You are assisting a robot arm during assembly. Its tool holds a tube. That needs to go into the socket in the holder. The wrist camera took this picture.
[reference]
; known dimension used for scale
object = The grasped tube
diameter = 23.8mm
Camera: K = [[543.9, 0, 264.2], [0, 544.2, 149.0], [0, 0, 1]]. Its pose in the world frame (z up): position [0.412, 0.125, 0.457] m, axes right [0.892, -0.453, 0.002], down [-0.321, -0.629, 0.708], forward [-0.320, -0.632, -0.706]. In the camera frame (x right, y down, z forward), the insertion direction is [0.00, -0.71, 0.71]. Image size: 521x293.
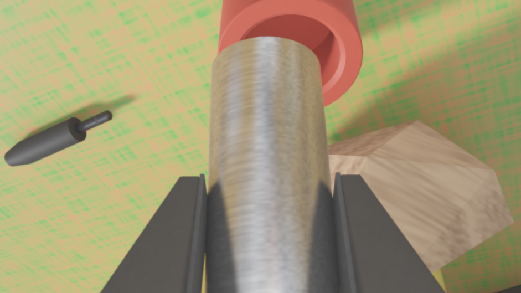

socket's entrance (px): [289, 61]
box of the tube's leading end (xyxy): [211, 36, 320, 103]
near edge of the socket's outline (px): [289, 17]
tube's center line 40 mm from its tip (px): [271, 250]
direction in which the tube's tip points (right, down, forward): [-0.02, -0.87, 0.48]
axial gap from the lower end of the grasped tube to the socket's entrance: 19.1 mm
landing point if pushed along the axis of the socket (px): [265, 25]
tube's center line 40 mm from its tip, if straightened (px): [266, 220]
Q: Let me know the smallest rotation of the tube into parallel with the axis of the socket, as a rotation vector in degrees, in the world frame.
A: [-15, 6, 0]
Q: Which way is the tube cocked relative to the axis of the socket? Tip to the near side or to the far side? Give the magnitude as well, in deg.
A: near side, 16°
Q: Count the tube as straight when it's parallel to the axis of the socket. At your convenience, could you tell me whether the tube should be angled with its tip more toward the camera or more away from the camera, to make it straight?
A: Away
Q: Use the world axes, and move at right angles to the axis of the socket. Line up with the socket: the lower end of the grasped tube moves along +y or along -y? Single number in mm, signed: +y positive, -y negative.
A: -12.4
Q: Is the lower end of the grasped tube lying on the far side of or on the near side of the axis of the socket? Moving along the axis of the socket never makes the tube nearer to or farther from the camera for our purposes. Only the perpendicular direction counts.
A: near side
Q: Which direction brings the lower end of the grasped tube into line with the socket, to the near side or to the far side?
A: far side
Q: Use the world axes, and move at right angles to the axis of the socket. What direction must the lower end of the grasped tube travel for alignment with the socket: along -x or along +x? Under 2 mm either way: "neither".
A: neither
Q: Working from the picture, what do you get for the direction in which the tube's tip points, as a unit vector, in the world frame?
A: [0.10, 0.26, -0.96]
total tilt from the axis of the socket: 16°
